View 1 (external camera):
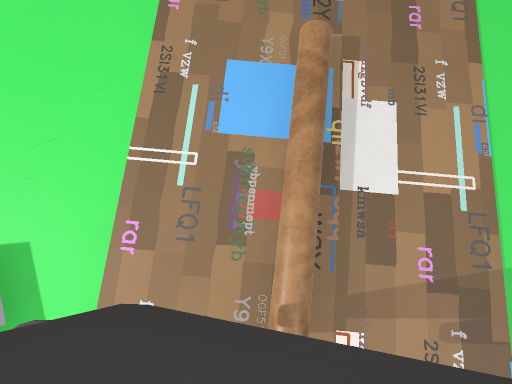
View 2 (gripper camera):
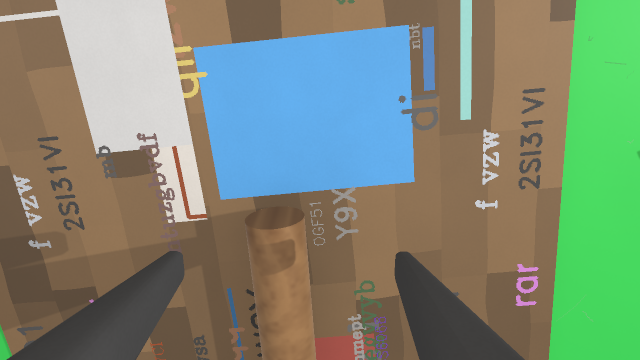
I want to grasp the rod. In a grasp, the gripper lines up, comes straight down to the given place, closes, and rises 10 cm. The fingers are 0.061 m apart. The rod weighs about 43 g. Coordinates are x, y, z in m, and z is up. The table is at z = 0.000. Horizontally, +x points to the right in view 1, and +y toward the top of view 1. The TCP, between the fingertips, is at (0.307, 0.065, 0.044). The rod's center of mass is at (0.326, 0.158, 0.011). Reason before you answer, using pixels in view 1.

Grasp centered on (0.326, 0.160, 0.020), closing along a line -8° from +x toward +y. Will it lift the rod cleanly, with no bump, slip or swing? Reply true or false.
Open fingertips: (253, 149) and (357, 163)
Their height above the table: 0.020 m
Way in: clear.
The fingers overlap it by 0.002 m from their tips.
They meet a corner or a slope.
That's too steep for friction to hold.
Answer: false
